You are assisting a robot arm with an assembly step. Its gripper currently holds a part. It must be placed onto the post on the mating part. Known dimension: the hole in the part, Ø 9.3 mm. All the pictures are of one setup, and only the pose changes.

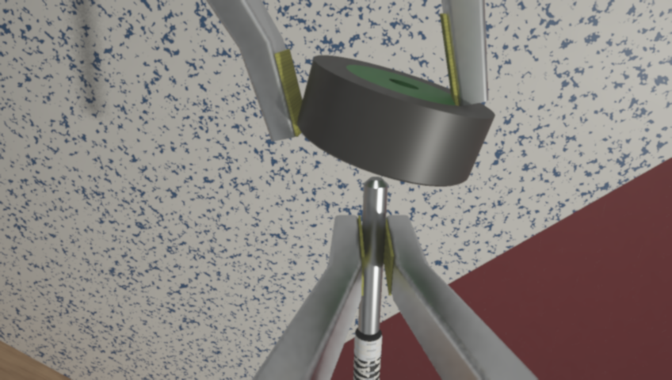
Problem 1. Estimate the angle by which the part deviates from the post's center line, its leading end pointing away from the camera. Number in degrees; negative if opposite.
0.5
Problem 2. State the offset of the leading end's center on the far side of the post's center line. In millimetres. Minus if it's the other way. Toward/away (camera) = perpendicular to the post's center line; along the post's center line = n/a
-0.1
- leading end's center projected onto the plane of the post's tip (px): (380,178)
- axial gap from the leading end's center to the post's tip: 10.6 mm

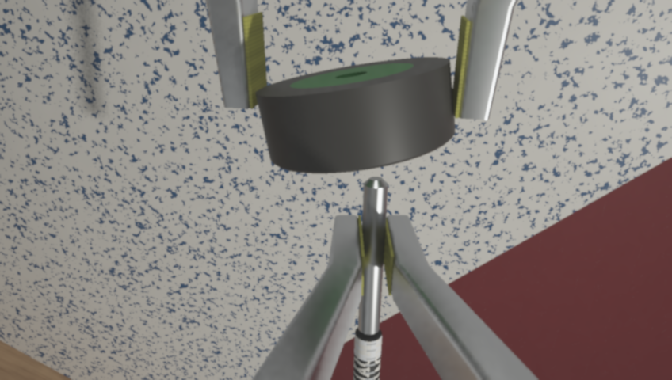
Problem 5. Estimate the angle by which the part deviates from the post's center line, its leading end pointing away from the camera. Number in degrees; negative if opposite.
-0.4
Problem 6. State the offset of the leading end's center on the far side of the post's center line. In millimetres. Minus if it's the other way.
-5.1
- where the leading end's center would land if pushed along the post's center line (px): (359,183)
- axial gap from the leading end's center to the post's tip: 13.0 mm

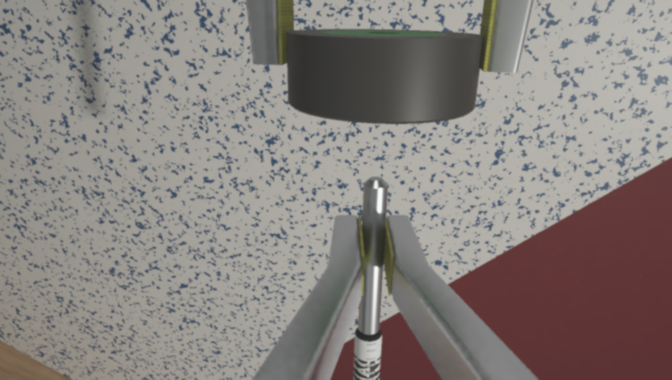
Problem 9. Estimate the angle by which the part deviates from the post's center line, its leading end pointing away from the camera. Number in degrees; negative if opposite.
0.0
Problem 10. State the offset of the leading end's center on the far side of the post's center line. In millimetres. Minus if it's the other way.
0.0
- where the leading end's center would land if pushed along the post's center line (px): (376,178)
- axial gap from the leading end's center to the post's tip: 24.0 mm

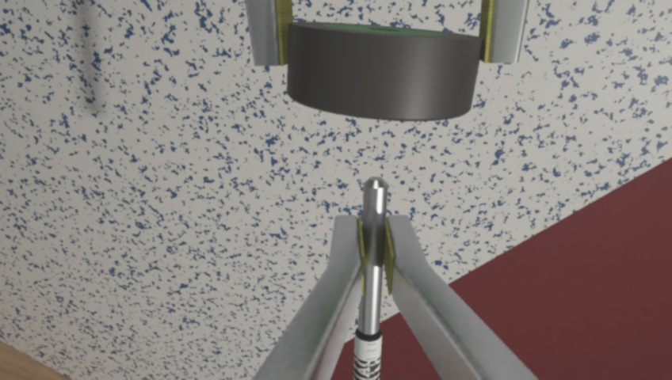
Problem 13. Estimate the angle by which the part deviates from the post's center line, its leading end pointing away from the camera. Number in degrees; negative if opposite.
0.4
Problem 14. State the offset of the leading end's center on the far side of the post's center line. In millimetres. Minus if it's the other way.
1.7
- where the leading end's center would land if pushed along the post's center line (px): (373,176)
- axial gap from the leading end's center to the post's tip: 24.8 mm

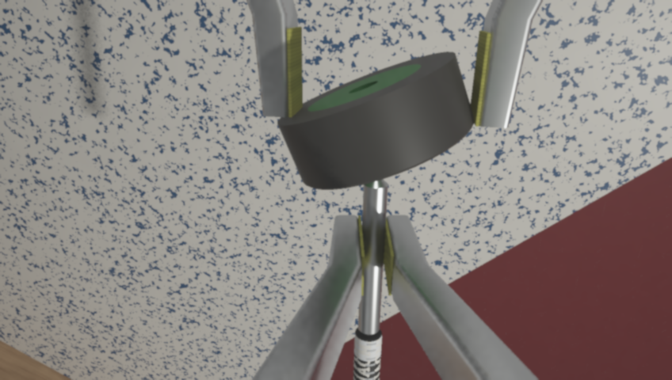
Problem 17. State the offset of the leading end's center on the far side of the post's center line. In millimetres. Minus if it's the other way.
-1.0
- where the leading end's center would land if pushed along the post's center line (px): (383,180)
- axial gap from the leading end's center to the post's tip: 10.2 mm
